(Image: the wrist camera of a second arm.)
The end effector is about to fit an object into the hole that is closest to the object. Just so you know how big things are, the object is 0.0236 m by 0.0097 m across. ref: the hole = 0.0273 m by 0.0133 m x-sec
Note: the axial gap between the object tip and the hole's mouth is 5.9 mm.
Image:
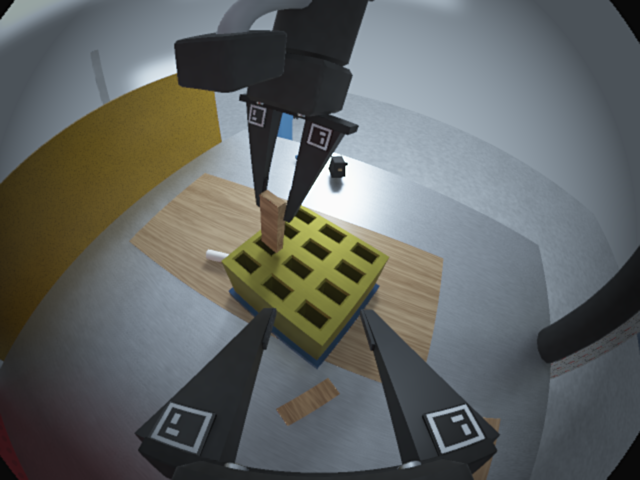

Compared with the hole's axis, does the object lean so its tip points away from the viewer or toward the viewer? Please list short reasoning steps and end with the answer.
Tip at [272, 244]
50 mm back along its center line: [272, 212]
If it were straight, that would be at [268, 210]
The difference has a component of 2.4 px toward the viewer
At about 0.73 px/mm, that's 2.4 / 0.73 = 3.3 mm
Its tail end leans asin(3.3 / 50) = 4° that way, so its tip points away from the viewer
Answer: away
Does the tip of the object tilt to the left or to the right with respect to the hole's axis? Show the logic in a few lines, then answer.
Tip at [272, 244]
50 mm back along its center line: [272, 212]
If it were straight, that would be at [268, 210]
The difference has a component of 3.9 px to the right
At about 1.08 px/mm, that's 3.9 / 1.08 = 3.6 mm
Its tail end leans asin(3.6 / 50) = 4° that way, so its tip points to the left
Answer: left
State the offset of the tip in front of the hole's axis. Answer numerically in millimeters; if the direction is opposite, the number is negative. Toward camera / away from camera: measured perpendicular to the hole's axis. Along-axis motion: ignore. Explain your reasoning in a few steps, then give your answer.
Tip at [272, 244], hole at [267, 244]
Gap along the axis ≈ 5.9 mm
Pushed straight in, it lands at [272, 247]
Its miss has a component of 3.7 px toward the viewer
Scale that way ≈ 0.7 px/mm
Offset = 3.7 / 0.7 = 5.3 mm
Answer: 5.3
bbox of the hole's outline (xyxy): [254, 235, 279, 255]
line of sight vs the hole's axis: 39°
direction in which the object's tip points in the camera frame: [-0.14, 0.61, 0.78]
